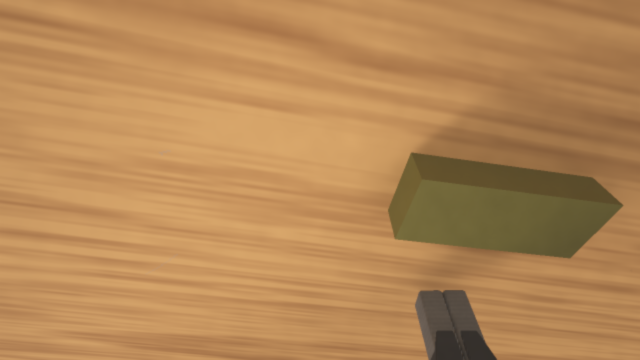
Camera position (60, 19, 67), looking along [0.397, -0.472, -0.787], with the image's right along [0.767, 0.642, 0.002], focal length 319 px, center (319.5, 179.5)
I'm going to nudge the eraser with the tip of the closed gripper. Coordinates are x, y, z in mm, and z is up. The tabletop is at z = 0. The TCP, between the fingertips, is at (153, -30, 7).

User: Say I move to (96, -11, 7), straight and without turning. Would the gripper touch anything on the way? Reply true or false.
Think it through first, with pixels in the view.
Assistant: Path of the gripper's tip: (439, 297) to (359, 176)
Height above the table: 7 mm to 7 mm
After 33 mm, a finger hits the eraser at (500, 355).
Answer: true
